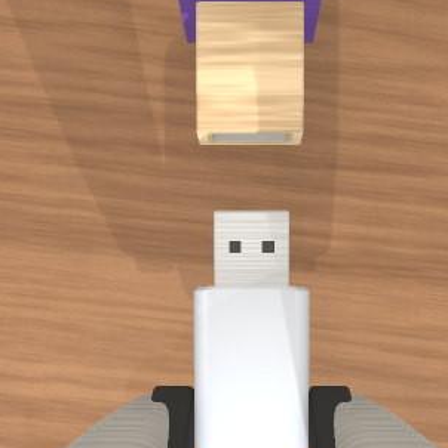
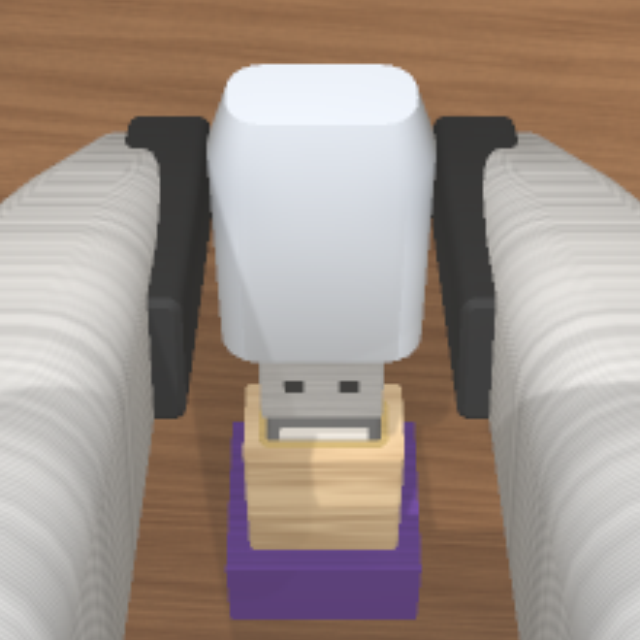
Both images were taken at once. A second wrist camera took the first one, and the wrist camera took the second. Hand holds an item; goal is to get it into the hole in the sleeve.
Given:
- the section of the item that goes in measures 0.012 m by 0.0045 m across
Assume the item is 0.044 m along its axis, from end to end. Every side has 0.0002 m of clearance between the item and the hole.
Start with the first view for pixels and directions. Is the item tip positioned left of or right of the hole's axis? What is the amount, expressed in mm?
0.2 mm right

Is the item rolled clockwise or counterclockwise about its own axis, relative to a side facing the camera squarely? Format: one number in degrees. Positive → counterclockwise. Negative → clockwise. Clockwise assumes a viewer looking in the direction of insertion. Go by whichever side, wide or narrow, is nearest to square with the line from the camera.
0.0

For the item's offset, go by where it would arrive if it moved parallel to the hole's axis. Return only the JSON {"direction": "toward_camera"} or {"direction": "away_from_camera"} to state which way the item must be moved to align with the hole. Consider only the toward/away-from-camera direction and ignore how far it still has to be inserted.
{"direction": "away_from_camera"}

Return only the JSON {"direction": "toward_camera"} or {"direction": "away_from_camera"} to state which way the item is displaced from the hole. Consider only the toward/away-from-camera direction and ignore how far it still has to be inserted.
{"direction": "toward_camera"}

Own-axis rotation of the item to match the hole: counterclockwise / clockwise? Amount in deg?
0.0°

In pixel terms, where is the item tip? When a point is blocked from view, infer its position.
[251, 213]

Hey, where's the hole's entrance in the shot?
[250, 137]

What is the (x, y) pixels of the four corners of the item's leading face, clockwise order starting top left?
[213, 210], [289, 210], [288, 215], [214, 215]

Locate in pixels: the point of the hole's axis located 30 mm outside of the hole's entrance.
[250, 317]

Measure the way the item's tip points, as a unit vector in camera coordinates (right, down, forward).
[0.00, -1.00, -0.09]

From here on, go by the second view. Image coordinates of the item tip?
[321, 399]

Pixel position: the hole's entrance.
[323, 421]

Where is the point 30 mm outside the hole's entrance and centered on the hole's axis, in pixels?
[324, 250]

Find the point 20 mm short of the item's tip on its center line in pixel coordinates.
[321, 277]

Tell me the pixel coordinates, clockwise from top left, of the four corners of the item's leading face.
[262, 380], [380, 380], [381, 418], [261, 418]

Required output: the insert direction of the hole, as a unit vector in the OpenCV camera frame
[0.00, 0.67, 0.74]

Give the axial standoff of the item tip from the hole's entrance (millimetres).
13.4

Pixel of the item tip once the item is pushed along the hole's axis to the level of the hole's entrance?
[321, 468]

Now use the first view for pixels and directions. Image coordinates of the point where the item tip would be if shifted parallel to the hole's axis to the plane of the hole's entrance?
[251, 128]

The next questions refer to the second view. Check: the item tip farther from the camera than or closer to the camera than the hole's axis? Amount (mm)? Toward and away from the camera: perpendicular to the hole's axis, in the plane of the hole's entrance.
5.8 mm closer
